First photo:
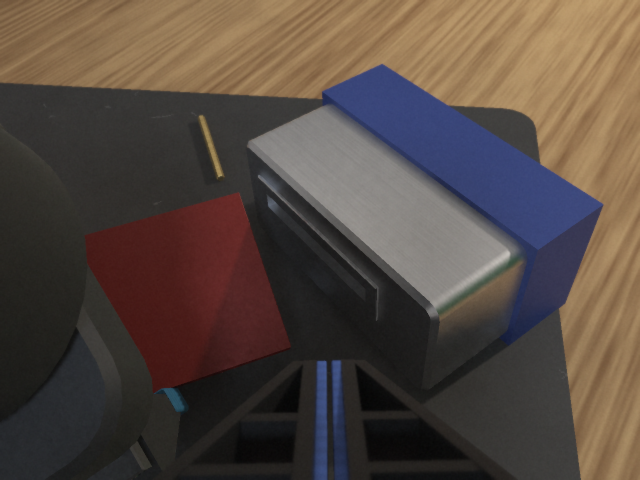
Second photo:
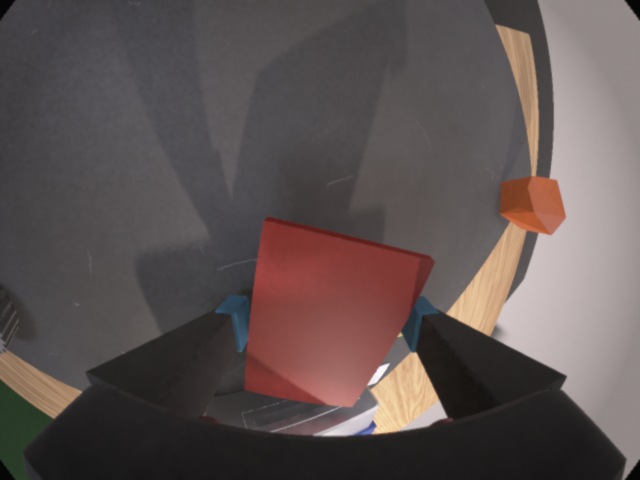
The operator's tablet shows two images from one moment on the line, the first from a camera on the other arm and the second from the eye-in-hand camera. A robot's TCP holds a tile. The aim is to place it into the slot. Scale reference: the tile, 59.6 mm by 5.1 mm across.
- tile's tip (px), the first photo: (264, 268)
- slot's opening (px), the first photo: (312, 244)
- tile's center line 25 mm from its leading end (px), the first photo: (195, 289)
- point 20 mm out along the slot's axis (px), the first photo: (267, 270)
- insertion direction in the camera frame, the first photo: [0.80, -0.46, 0.39]
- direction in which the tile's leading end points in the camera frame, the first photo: [0.93, -0.28, 0.22]
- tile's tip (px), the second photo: (299, 397)
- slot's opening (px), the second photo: (301, 408)
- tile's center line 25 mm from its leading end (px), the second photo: (309, 372)
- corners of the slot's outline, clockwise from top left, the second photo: (252, 418), (343, 386), (348, 395), (255, 427)
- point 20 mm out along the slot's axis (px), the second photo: (298, 395)
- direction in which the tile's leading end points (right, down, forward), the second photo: [-0.24, 0.90, 0.35]
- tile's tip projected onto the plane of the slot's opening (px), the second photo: (302, 410)
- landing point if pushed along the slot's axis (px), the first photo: (312, 241)

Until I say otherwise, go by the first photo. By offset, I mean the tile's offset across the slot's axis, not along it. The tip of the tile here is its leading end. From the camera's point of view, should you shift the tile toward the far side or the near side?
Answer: The far side

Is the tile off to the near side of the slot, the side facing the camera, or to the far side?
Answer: near

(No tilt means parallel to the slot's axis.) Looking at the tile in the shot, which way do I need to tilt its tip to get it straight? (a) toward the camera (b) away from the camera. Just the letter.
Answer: b

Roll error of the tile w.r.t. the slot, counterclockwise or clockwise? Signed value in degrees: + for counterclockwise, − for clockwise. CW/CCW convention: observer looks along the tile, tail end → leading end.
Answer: -26

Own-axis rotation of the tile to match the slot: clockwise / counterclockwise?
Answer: counterclockwise
